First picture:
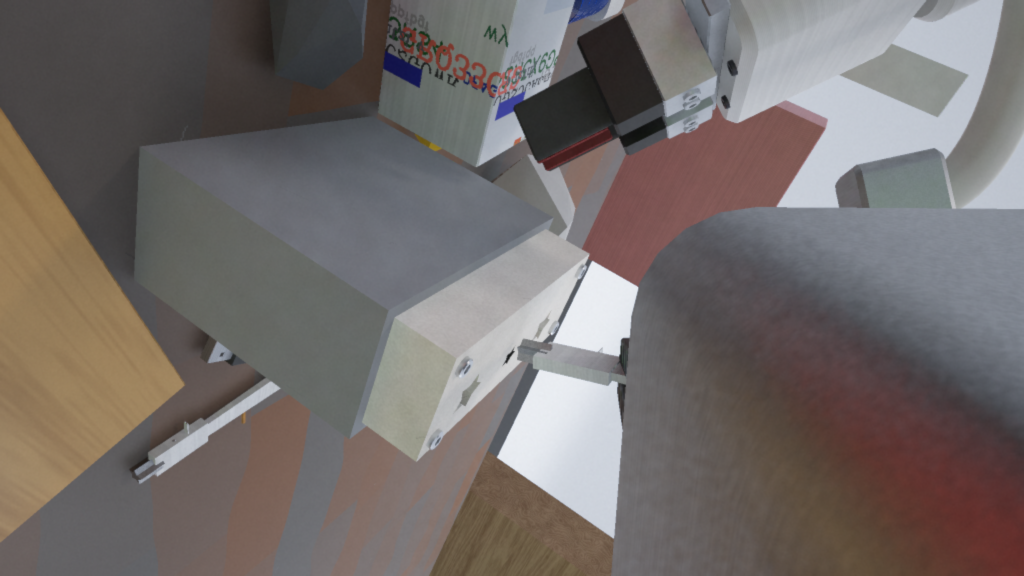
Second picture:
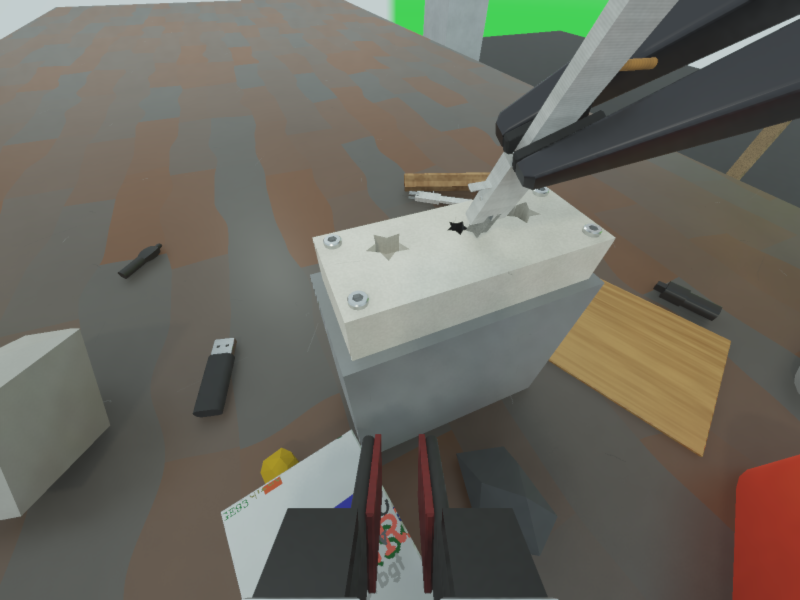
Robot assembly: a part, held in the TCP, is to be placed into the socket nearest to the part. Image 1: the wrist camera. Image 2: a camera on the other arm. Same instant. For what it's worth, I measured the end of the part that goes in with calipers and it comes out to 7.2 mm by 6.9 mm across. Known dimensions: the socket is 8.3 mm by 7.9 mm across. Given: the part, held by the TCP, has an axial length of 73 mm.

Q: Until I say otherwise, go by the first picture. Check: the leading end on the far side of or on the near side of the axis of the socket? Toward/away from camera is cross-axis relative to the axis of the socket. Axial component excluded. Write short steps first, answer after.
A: The first picture: leading end at (521, 350), socket at (509, 356)
The second picture: leading end at (475, 228), socket at (457, 227)
Let g be the gap along the axis, d the offset away from the first picture's camera, and s the offset downward in the first picture
s ≈ -3.8 mm
In the first picture it looks 2.0 mm out along the axis: 0.98 g + 0.2 d = 2.0
In the second picture it looks 5.7 mm across the axis (right is positive): -1.0 d - 0.01 s = 5.7
Solving: g = 3.2 mm, d = -5.7 mm
Answer: near side
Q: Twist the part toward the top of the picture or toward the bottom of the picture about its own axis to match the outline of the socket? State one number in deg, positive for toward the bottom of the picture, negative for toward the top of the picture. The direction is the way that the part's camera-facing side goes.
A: 2
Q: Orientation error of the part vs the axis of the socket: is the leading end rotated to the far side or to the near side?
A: far side
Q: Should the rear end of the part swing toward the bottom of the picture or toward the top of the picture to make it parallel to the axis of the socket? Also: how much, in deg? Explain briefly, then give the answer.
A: Leading end at (521, 350)
30 mm back along its center line: (611, 370)
If it were straight, that would be at (602, 401)
The difference has a component of 30.5 px toward the top of the picture
At about 3.34 px/mm, that's 30.5 / 3.34 = 9.1 mm
Its rear end leans asin(9.1 / 30) = 18° that way, so its leading end points toward the bottom of the picture
Answer: 18° down
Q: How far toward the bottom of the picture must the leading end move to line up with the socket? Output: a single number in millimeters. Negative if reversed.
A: 3.8
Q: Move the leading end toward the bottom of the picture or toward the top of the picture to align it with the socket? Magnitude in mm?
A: 3.8 mm down
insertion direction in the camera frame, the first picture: [-0.83, -0.50, 0.25]
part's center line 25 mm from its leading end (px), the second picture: (515, 174)
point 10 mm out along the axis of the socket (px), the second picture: (462, 201)
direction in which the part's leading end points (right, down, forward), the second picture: [-0.18, 0.33, 0.93]
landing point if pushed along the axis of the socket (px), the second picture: (473, 236)
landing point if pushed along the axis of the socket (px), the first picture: (512, 344)
